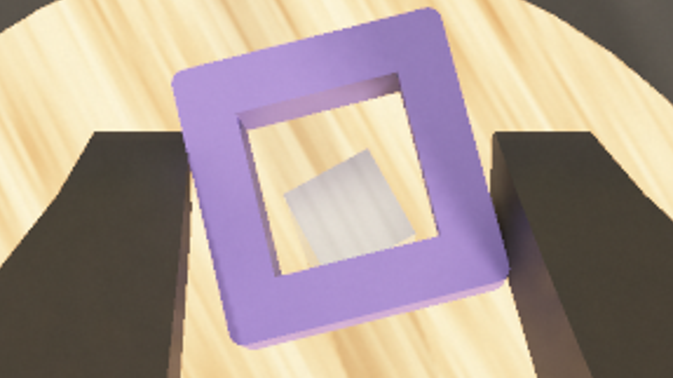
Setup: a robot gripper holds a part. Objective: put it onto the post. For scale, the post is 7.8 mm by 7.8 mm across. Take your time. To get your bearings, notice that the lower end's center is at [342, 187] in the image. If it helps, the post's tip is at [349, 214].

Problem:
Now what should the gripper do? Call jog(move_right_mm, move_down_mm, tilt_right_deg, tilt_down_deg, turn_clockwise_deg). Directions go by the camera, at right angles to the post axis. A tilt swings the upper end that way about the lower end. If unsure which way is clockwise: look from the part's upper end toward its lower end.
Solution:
jog(0.2, -0.1, 2, -1, -15)

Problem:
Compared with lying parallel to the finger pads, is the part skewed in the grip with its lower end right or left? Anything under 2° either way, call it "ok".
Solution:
Right

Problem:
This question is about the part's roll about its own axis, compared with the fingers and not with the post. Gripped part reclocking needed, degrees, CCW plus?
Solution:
-13°

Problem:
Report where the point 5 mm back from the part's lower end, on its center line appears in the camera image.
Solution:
[339, 179]

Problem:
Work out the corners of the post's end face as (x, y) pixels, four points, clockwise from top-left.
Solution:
[282, 194], [367, 147], [416, 233], [329, 281]

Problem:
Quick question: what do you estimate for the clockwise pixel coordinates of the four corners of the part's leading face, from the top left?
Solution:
[184, 93], [438, 28], [508, 287], [244, 353]

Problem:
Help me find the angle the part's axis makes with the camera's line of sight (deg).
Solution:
8°

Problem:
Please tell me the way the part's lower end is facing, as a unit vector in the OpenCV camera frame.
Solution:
[0.10, 0.25, 0.96]

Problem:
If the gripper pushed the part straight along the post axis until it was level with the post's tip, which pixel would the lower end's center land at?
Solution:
[346, 215]
